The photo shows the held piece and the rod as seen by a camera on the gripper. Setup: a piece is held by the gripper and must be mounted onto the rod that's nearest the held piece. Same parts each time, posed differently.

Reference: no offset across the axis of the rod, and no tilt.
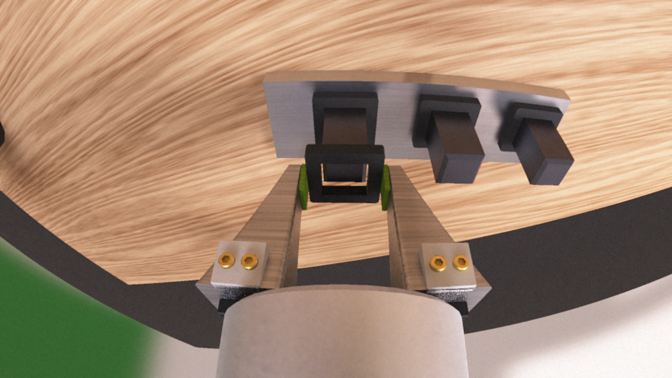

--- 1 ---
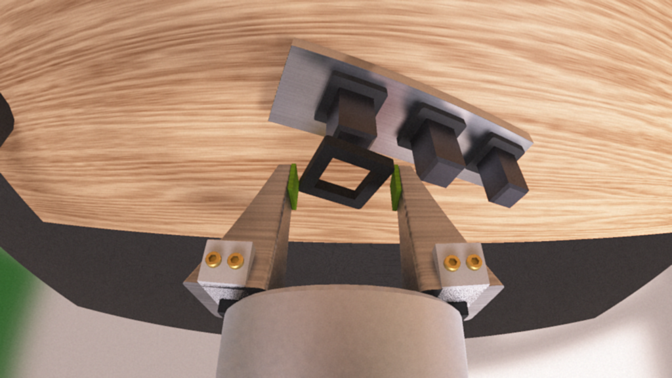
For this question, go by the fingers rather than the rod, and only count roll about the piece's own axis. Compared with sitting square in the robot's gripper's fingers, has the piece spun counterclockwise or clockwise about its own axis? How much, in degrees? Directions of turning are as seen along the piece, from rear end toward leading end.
Clockwise, 25.7°
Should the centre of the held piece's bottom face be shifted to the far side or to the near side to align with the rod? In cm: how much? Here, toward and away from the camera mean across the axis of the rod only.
Far side, 0.1 cm
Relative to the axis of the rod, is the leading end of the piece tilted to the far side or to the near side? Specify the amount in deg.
0.0°
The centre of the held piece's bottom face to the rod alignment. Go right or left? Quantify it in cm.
Right, 0.3 cm
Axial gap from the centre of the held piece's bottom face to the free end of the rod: 1.8 cm

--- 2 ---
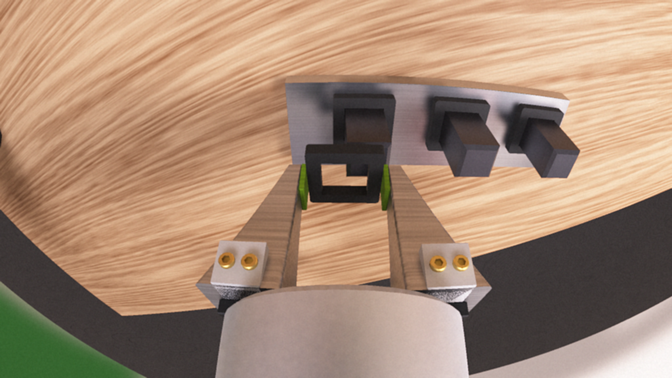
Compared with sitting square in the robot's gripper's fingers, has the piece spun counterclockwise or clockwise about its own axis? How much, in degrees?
0.0°
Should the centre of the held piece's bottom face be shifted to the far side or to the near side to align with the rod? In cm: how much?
0.0 cm
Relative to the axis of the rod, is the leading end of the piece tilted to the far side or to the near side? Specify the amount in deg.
Near side, 8.4°
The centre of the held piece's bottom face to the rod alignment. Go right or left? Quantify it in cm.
Right, 1.2 cm
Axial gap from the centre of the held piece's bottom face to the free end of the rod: 0.4 cm

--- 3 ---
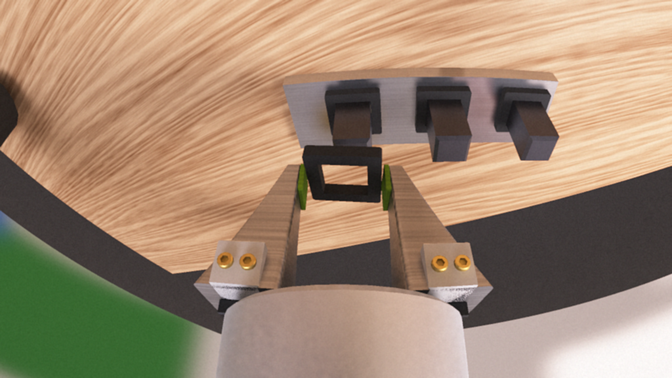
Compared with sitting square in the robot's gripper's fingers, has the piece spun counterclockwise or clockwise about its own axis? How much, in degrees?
Counterclockwise, 4.4°
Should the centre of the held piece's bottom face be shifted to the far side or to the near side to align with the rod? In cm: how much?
Far side, 1.8 cm
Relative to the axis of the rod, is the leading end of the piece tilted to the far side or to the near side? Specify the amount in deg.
Near side, 2.3°
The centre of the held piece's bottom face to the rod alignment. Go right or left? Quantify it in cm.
Right, 0.3 cm
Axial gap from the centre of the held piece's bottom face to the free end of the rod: 2.8 cm

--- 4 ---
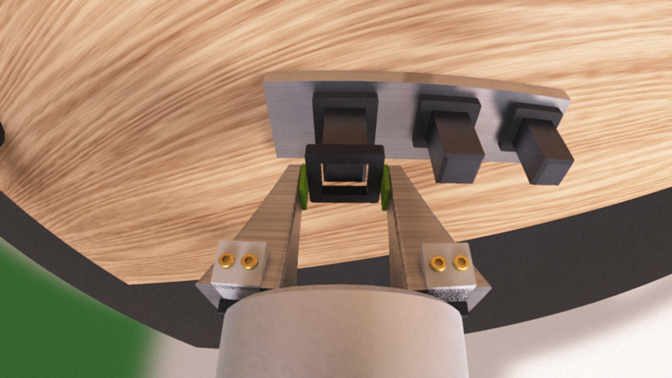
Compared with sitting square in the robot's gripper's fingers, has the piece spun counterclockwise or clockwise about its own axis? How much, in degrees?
0.0°
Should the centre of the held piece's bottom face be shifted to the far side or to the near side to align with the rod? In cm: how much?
0.0 cm
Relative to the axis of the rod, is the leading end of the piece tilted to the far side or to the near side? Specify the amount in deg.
0.0°
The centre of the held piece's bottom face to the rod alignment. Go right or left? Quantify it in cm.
0.0 cm
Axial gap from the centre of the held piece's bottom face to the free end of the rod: 0.0 cm

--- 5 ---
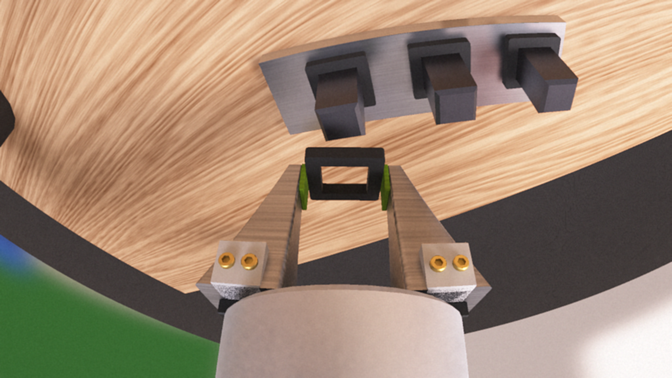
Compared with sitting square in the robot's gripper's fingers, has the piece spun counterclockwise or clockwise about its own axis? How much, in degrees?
0.0°
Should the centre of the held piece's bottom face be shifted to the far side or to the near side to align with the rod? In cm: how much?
Near side, 1.1 cm
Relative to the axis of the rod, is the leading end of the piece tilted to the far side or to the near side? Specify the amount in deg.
Near side, 6.3°
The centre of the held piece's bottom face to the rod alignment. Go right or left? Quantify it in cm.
Left, 0.2 cm
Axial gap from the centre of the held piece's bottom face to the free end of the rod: 1.9 cm

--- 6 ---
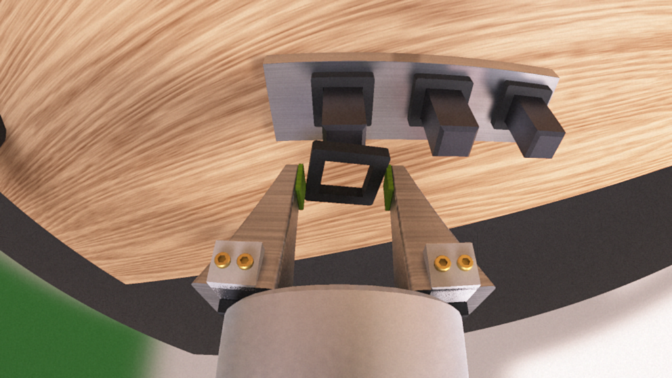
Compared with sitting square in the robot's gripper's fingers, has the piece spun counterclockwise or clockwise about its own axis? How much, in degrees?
Clockwise, 10.5°
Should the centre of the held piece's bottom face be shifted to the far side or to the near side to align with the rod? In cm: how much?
Near side, 0.5 cm
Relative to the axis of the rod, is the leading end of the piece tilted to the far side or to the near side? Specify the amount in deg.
Far side, 0.6°
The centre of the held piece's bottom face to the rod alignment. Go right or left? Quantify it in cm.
0.0 cm
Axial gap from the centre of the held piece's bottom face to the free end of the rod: 1.3 cm

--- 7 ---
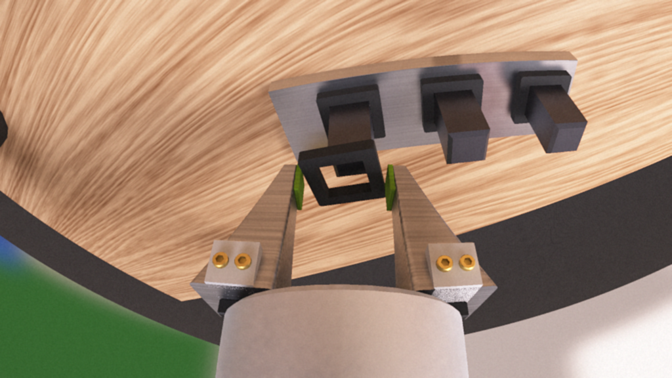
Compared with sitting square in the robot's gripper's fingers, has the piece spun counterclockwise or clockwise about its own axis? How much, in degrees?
Counterclockwise, 14.3°
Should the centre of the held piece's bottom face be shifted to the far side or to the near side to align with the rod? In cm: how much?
Far side, 0.1 cm
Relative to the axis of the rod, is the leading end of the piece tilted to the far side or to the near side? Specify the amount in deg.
Near side, 0.6°
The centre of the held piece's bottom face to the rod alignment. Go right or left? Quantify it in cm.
Right, 0.4 cm
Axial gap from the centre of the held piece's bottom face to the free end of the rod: 0.6 cm
